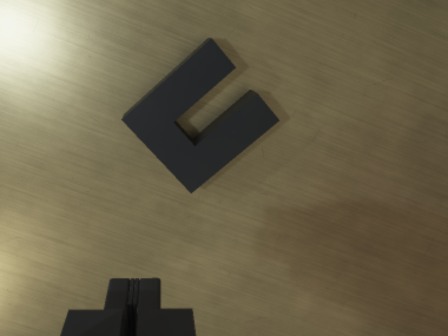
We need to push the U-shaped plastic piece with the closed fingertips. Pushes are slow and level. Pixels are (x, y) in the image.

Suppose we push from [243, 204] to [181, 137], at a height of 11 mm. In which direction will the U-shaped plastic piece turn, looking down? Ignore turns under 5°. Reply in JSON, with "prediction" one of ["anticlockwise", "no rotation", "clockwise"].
{"prediction": "clockwise"}
